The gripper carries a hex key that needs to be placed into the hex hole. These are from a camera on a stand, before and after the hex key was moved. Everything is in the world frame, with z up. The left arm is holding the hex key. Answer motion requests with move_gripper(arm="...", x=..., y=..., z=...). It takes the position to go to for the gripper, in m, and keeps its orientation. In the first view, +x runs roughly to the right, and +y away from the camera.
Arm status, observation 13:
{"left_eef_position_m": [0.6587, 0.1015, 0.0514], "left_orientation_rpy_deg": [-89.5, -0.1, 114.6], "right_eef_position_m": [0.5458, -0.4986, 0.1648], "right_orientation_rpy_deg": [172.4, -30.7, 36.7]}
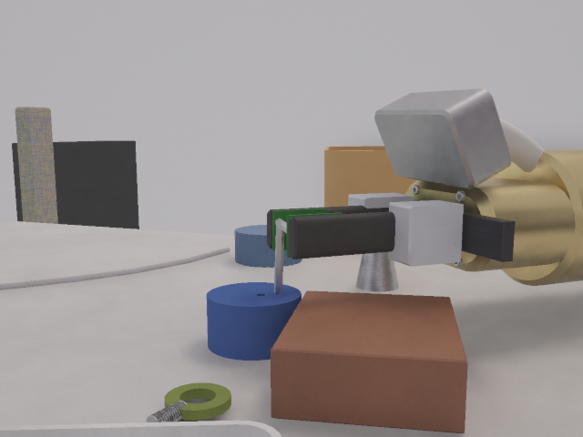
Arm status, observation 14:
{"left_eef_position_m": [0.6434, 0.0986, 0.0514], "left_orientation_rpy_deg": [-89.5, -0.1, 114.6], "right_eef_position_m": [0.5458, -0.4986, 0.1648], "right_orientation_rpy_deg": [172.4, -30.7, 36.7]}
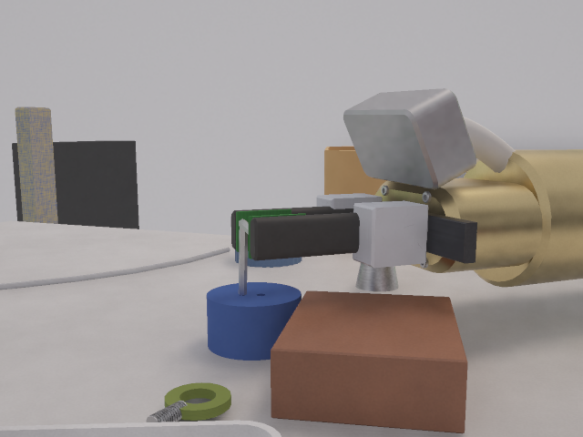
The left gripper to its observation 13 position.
move_gripper(arm="left", x=0.6587, y=0.1015, z=0.0514)
